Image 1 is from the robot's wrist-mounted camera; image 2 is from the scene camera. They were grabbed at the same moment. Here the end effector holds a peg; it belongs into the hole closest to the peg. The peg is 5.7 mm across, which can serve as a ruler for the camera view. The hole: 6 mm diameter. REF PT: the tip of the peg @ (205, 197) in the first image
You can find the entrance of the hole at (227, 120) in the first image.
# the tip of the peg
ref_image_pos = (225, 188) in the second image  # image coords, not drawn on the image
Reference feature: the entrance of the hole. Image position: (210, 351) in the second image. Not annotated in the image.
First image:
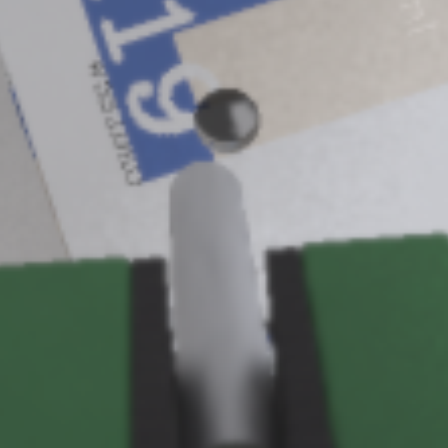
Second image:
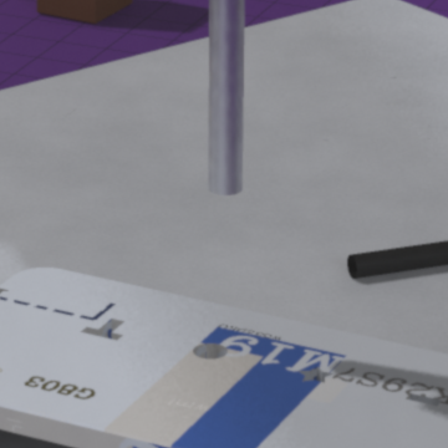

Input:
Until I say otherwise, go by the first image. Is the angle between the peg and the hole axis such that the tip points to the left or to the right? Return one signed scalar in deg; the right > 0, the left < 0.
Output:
0

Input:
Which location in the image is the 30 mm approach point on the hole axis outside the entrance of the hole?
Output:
(238, 207)

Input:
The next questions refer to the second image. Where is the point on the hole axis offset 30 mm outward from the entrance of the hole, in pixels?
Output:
(211, 189)

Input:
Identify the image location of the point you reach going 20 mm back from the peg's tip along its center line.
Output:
(226, 75)

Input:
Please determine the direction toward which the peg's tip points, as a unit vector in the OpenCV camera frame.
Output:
[-0.04, 0.89, 0.45]

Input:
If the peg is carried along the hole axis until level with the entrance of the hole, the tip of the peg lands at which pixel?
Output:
(223, 347)

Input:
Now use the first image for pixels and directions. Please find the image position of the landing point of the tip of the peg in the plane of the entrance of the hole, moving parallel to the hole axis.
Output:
(199, 113)
